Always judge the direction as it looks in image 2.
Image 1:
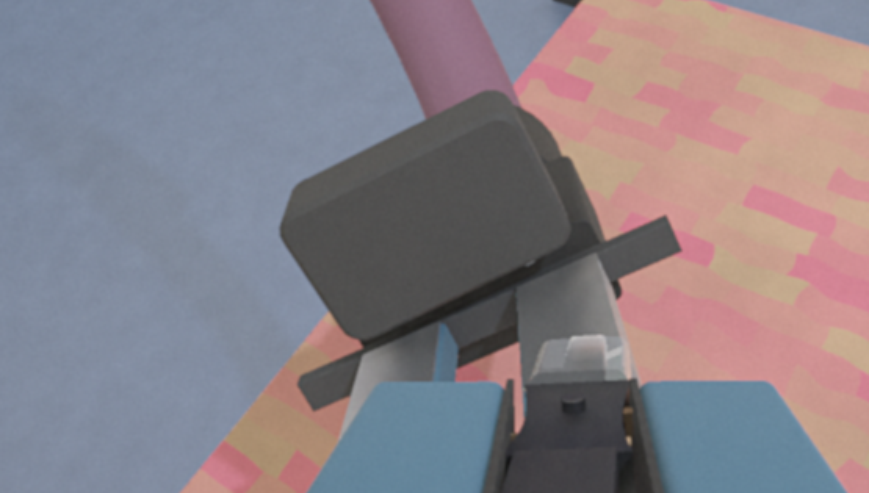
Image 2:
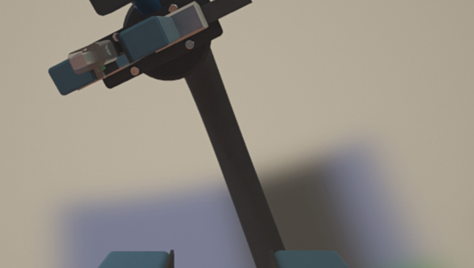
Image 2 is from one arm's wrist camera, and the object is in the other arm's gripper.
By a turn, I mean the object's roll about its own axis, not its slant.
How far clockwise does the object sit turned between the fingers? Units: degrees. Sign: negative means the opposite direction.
4
